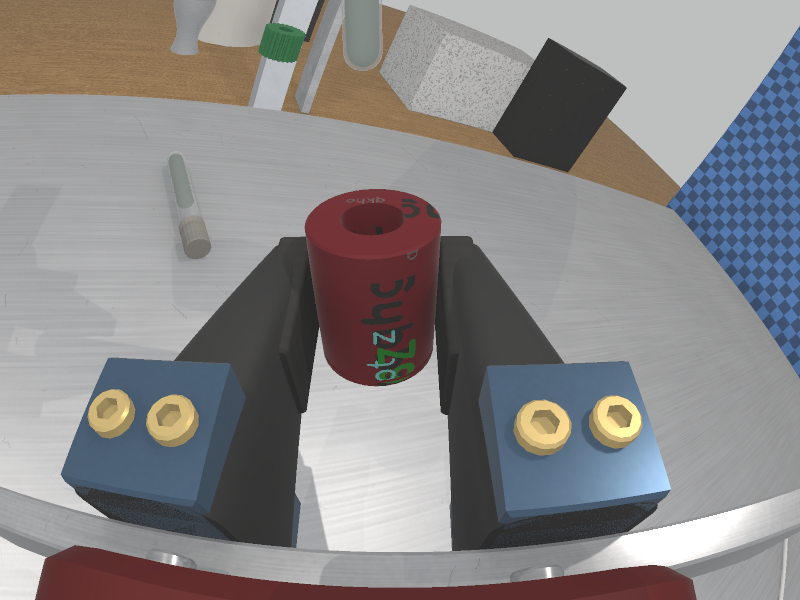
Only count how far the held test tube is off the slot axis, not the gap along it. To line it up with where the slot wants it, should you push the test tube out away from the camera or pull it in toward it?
Pull in
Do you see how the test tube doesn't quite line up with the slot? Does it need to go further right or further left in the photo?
It needs to go further right.
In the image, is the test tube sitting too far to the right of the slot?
No
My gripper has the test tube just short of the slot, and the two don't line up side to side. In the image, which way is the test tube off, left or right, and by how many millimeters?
Left, 0.8 mm
